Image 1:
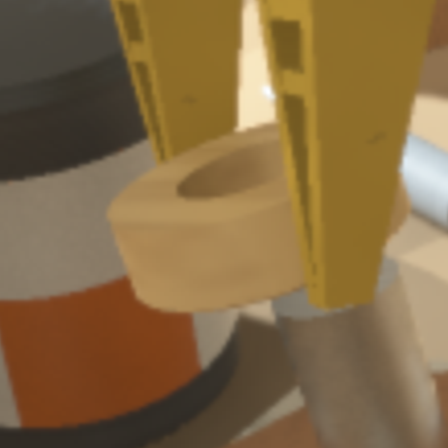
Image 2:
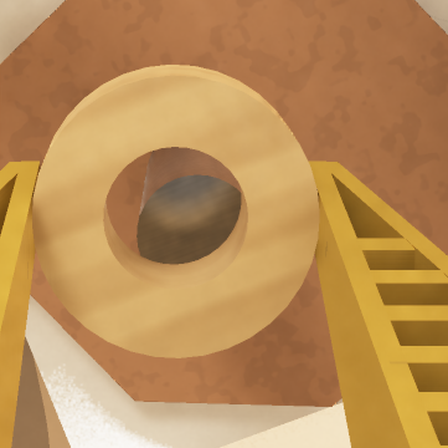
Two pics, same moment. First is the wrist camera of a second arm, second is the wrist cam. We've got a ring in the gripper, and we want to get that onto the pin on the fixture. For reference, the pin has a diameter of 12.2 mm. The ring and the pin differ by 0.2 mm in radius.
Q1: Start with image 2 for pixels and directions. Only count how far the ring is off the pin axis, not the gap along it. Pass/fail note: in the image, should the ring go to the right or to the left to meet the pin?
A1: To the right
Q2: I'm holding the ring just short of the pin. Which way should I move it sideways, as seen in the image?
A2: Right.
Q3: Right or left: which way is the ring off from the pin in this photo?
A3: It's off to the left.
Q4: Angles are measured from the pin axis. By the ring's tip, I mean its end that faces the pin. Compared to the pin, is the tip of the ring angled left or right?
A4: Left.
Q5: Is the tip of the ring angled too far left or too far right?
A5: Too far left
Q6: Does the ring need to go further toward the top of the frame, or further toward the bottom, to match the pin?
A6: Further toward the bottom
